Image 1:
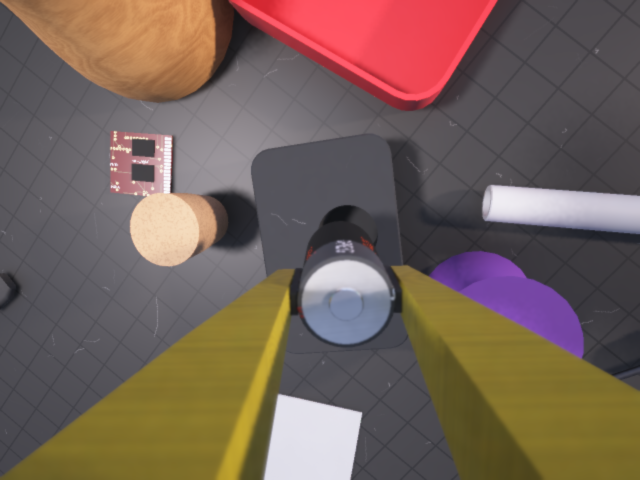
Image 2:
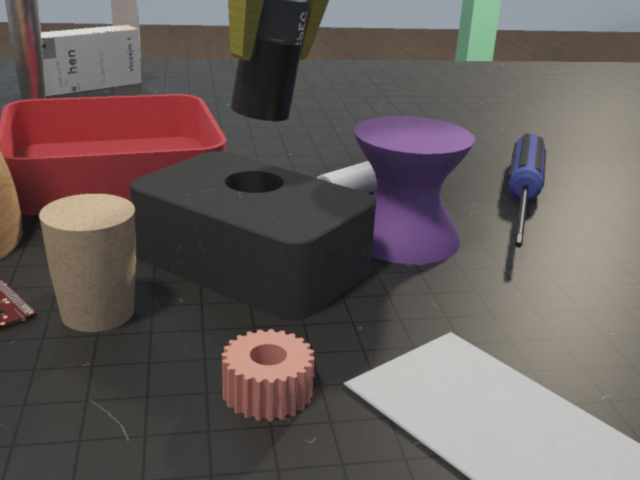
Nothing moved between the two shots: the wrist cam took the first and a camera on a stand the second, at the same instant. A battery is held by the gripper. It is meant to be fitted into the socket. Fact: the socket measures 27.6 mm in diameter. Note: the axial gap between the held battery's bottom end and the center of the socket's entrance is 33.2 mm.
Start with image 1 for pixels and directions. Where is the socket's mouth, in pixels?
(347, 235)
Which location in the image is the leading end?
(340, 254)
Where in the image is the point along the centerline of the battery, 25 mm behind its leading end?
(342, 274)
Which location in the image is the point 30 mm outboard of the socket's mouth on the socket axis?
(340, 245)
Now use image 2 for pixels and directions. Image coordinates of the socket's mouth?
(254, 181)
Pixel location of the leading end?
(259, 112)
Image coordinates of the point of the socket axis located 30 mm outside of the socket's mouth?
(254, 118)
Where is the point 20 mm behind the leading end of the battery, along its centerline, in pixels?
(267, 67)
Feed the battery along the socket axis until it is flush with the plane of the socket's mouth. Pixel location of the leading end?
(259, 183)
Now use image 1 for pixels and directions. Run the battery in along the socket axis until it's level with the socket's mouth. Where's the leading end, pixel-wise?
(347, 241)
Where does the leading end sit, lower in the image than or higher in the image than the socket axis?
lower
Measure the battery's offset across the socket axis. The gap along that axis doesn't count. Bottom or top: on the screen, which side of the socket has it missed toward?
bottom
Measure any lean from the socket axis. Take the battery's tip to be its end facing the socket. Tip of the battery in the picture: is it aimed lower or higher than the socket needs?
higher
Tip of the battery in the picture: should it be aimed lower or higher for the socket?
lower
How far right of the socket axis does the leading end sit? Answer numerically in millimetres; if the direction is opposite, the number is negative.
0.1
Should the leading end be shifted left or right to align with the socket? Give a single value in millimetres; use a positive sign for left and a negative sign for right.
0.1
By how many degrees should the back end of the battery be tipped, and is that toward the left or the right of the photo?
7.7°, toward the left.
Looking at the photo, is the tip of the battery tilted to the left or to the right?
To the left.
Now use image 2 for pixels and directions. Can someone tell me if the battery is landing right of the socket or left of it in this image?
It's landing right of it.
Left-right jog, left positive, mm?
2.1 mm
